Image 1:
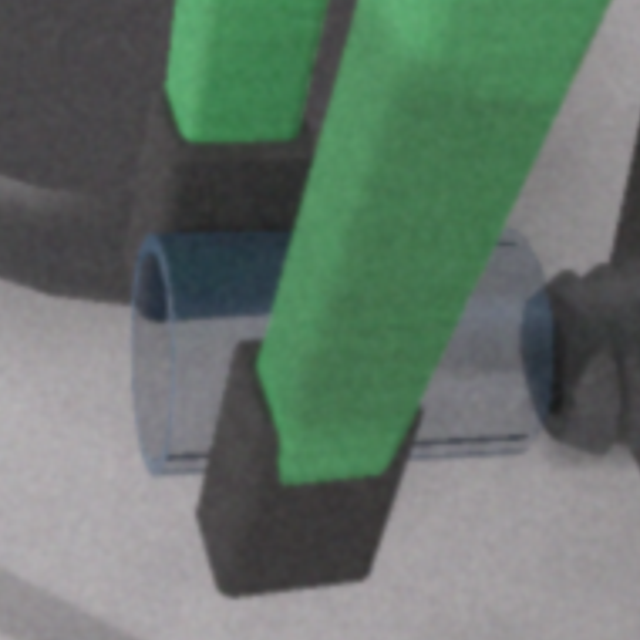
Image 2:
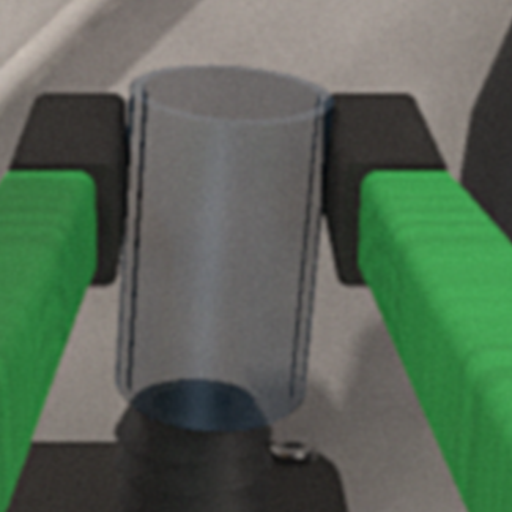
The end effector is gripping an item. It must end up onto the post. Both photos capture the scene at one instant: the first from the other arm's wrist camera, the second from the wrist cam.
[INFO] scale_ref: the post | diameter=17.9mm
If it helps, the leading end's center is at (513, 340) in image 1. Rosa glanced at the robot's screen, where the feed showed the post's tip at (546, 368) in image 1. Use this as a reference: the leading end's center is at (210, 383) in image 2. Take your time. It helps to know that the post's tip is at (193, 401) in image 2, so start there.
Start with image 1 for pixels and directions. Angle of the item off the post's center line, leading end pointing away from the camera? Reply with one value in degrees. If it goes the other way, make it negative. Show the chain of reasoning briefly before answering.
If it were straight, the item would be seen about 72° from end-on
It's seen about 69° from end-on
Its tail end leans 72 - 69 = 3° towards the camera, so its leading end points away from the camera
So: 3

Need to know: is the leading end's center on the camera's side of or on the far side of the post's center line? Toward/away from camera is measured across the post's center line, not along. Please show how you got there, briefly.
Image 1: leading end at (513, 340), post at (546, 368)
Image 2: leading end at (210, 383), post at (193, 401)
Let g be the gap along the axis, d the offset away from image 1's camera, and s the offset downward in image 1
s ≈ -3.1 mm
In image 1 it looks 2.6 mm out along the axis: 0.95 g + 0.32 d = 2.6
In image 2 it looks 1.9 mm across the axis (right is positive): 0.64 d - 0.77 s = 1.9
Solving: g = 3.0 mm, d = -0.8 mm
So: camera's side

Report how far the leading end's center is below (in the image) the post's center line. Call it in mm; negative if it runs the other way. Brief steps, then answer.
Leading end at (513, 340), post at (546, 368)
Gap along the axis ≈ 3.1 mm
Pushed straight on, it lands at (543, 335)
Its miss has a component of 33.4 px up in the image
Scale that way ≈ 10.74 px/mm
Offset = 33.4 / 10.74 = 3.1 mm
So: -3.1

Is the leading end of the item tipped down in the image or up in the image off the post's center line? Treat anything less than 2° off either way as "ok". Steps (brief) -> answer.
Leading end at (513, 340)
30 mm back along its center line: (195, 353)
If it were straight, that would be at (196, 398)
The difference has a component of 44.1 px up in the image
At about 11.39 px/mm, that's 44.1 / 11.39 = 3.9 mm
Its tail end leans asin(3.9 / 30) = 7° that way, so its leading end points down in the image
So: down

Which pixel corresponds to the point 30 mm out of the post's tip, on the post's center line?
(234, 427)

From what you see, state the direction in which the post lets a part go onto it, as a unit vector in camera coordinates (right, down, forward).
[0.94, -0.13, 0.31]

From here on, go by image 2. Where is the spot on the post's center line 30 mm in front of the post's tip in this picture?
(192, 141)

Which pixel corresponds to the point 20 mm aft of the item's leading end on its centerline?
(222, 216)

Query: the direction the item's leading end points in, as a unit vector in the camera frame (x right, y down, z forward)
[-0.07, 0.95, 0.30]

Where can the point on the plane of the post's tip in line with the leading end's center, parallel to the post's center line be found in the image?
(210, 409)
